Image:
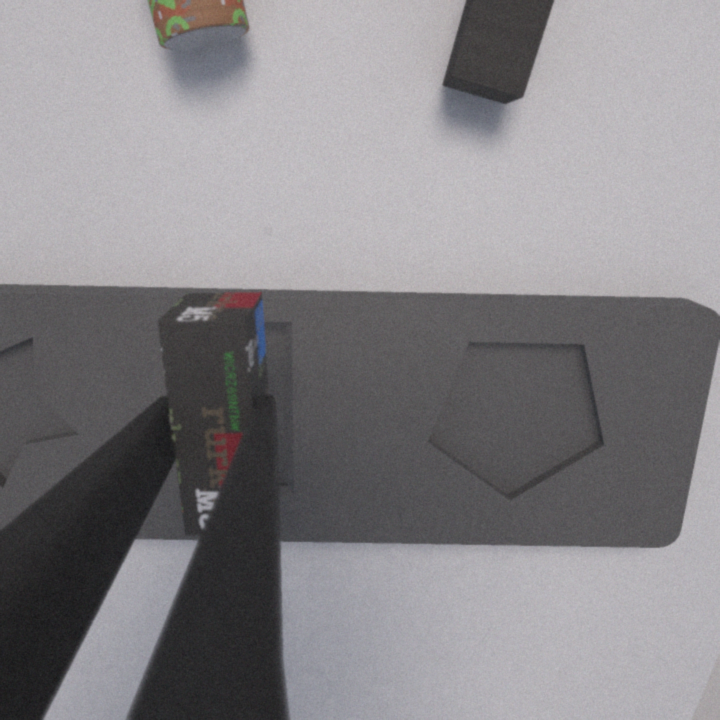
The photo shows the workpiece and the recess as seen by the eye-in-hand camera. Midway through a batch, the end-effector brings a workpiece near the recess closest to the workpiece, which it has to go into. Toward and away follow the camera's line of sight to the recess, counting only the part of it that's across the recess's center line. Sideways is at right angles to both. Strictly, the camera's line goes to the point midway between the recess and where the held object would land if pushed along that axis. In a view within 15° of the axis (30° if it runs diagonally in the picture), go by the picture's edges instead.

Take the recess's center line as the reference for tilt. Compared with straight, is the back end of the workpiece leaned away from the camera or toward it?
Away from the camera
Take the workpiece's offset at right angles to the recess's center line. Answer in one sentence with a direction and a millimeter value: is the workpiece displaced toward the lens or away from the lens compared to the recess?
It is displaced 14.1 mm toward the lens.
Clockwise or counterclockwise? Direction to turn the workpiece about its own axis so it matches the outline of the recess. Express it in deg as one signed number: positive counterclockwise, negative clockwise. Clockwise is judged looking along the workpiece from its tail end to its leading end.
-2
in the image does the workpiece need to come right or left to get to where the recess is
right
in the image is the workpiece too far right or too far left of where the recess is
too far left
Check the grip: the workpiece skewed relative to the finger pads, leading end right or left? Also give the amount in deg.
0°
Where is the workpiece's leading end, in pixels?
[233, 392]
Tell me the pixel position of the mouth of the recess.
[254, 411]
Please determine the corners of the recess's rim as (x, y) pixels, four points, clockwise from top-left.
[220, 328], [284, 329], [286, 489], [227, 488]
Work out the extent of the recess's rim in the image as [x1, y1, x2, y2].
[220, 328, 286, 489]
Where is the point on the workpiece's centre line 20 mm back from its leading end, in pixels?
[214, 432]
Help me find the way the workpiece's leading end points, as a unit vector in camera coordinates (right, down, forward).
[0.00, -0.35, 0.94]
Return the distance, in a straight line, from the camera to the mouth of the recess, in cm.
17.6 cm
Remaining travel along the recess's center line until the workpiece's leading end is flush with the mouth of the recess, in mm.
27.2 mm
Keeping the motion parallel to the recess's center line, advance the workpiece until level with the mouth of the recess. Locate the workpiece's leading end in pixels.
[252, 357]
